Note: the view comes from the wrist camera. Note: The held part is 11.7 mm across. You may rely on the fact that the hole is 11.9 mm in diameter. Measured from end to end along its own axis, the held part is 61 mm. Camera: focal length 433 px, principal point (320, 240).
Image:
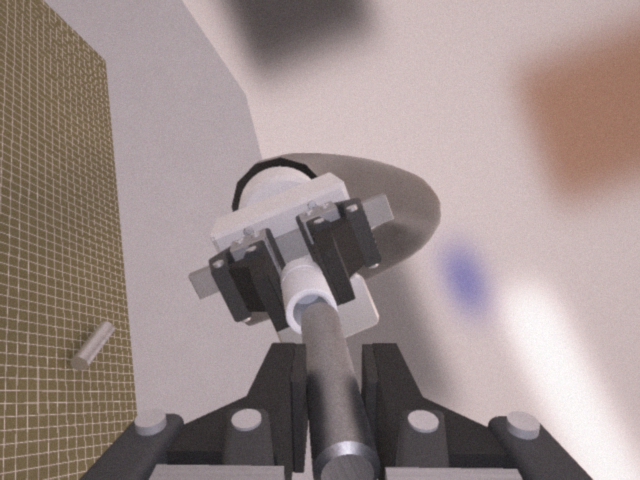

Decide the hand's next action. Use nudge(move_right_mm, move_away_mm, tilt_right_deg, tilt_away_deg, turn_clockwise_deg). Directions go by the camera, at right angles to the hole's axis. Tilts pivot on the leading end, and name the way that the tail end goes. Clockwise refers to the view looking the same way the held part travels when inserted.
nudge(-1.8, 0.3, 4, 1, 0)
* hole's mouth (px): (311, 313)
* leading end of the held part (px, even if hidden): (319, 318)
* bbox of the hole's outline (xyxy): [293, 295, 330, 330]
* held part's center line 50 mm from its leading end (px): (339, 432)
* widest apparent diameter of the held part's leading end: 30 px
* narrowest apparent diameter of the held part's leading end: 27 px
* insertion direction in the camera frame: [-0.14, -0.26, 0.96]
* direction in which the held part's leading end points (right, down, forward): [-0.08, -0.26, 0.96]
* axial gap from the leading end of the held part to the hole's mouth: 5.8 mm
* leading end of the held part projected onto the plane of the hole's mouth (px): (317, 310)
